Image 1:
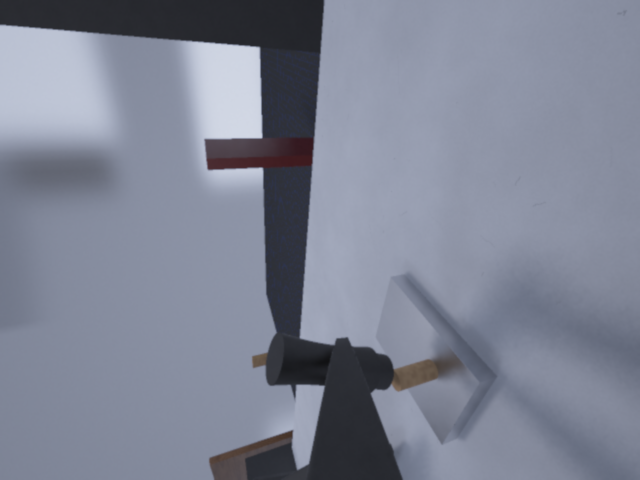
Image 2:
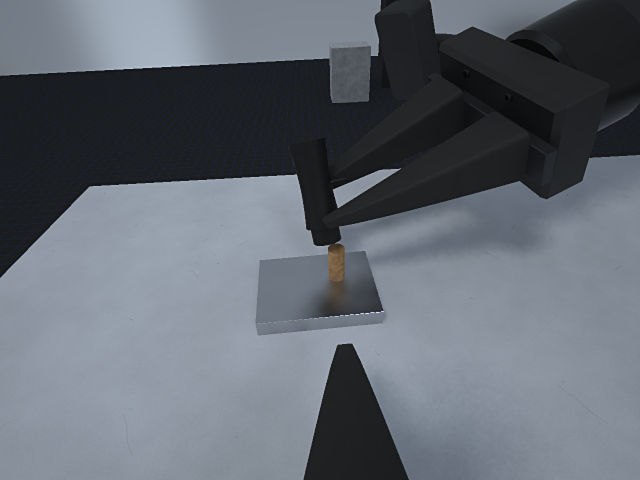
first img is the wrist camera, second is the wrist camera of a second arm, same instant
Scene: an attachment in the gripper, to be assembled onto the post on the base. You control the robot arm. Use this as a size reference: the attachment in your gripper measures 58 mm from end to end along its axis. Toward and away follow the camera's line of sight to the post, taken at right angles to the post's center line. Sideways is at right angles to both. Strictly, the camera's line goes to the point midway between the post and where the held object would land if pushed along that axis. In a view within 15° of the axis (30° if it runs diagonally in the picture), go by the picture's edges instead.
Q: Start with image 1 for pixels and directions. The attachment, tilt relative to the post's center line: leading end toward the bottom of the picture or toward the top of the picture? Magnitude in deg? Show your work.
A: Leading end at (383, 371)
50 mm back along its center line: (291, 360)
If it were straight, that would be at (285, 401)
The difference has a component of 35.8 px toward the top of the picture
At about 2.47 px/mm, that's 35.8 / 2.47 = 14.5 mm
Its back end leans asin(14.5 / 50) = 17° that way, so its leading end points toward the bottom of the picture
Final answer: down, 17°
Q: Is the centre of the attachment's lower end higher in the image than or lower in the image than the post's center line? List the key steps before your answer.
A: Leading end at (383, 371), post at (394, 380)
Gap along the axis ≈ 4.3 mm
Pushed straight on, it lands at (390, 369)
Its miss has a component of 11.9 px toward the top of the picture
Scale that way ≈ 2.25 px/mm
Offset = 11.9 / 2.25 = 5.3 mm
Final answer: higher
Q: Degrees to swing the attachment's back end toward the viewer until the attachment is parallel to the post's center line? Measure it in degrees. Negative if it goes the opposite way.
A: -16
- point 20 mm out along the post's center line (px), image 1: (358, 392)
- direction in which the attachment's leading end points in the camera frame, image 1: [0.88, 0.27, 0.38]
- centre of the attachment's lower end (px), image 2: (327, 241)
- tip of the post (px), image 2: (336, 248)
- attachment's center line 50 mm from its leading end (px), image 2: (309, 156)
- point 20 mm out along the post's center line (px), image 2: (335, 220)
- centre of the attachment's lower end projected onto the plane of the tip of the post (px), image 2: (327, 247)
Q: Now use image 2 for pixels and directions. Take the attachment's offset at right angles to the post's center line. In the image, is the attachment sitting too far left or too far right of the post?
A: Left
